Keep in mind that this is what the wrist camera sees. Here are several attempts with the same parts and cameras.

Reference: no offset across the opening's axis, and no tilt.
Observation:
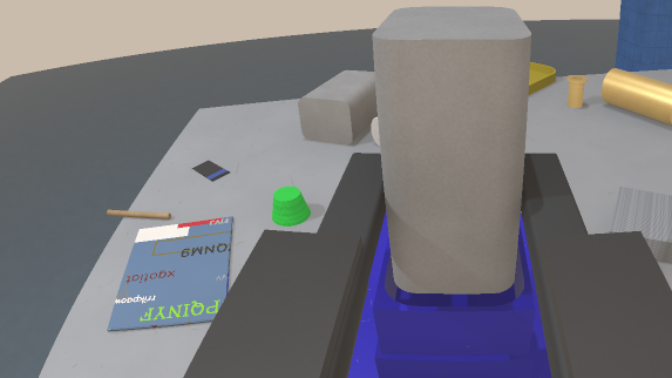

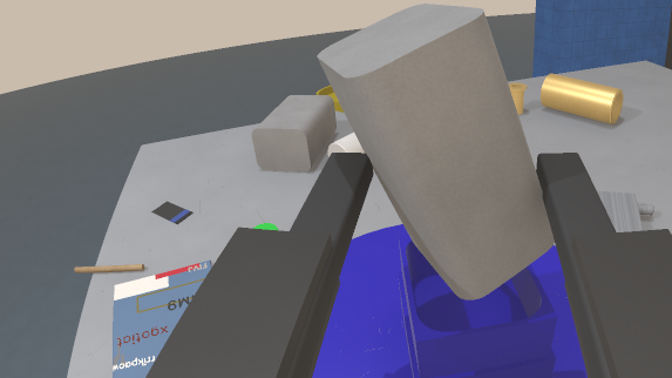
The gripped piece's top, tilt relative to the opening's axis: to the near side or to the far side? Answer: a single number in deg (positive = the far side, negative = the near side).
-5.3

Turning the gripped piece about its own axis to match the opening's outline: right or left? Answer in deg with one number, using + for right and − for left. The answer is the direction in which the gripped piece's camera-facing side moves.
-17.1

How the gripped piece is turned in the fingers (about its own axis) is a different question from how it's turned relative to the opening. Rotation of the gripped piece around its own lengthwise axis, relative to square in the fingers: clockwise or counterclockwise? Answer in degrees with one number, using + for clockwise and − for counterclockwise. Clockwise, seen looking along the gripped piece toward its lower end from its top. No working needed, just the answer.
-29.9

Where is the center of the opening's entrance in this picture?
(469, 273)
